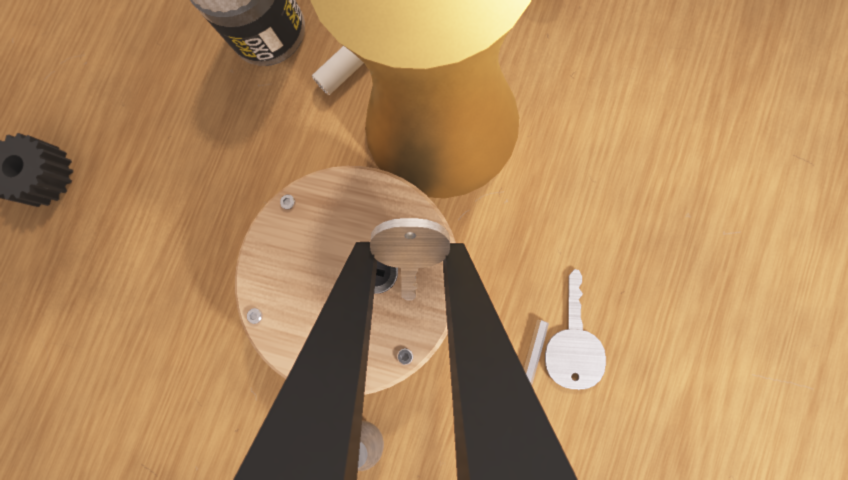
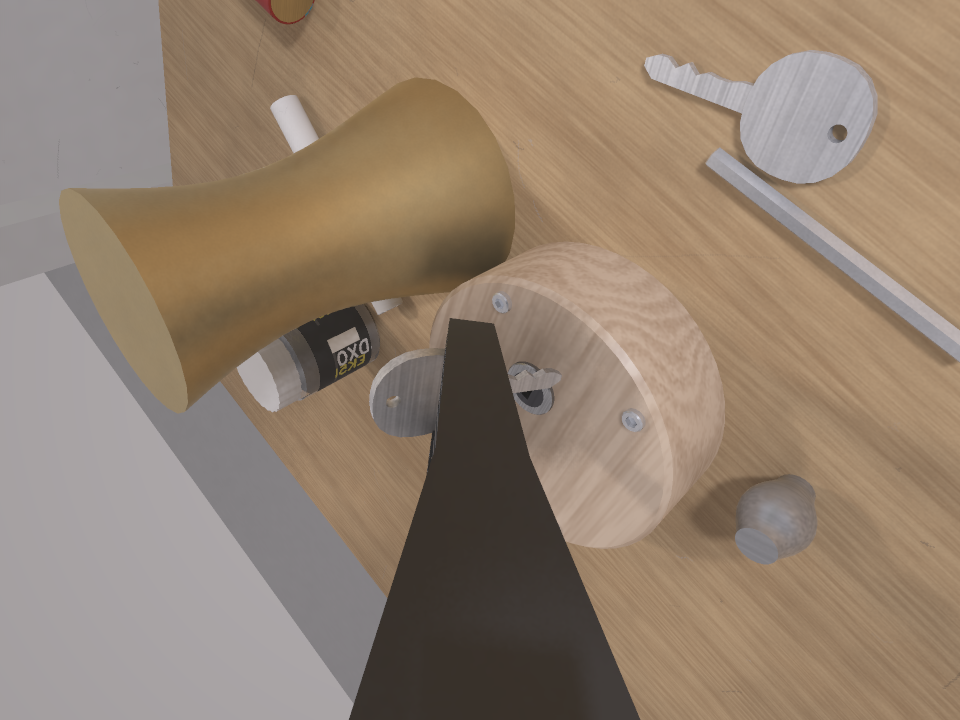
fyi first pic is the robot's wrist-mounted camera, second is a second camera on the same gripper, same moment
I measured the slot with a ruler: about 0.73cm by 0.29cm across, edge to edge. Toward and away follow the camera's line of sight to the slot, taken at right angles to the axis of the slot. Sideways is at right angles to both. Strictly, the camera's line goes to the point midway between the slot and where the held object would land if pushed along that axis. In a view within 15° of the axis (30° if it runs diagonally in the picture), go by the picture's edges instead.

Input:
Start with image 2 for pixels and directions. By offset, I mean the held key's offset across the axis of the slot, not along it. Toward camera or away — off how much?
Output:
18.6 mm toward the camera.

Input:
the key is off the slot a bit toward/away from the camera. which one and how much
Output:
toward, 18.6 mm

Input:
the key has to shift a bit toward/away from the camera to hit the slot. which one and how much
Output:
away, 18.6 mm

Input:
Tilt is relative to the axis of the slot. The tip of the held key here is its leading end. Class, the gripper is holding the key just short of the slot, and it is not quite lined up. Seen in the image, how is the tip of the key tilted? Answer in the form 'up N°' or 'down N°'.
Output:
down 24°

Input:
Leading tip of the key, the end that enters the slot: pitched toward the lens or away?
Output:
Toward the lens

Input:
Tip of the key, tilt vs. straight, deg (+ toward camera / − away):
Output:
8°

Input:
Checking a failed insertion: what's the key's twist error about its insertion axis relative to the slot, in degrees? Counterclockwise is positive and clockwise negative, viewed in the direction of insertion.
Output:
15°
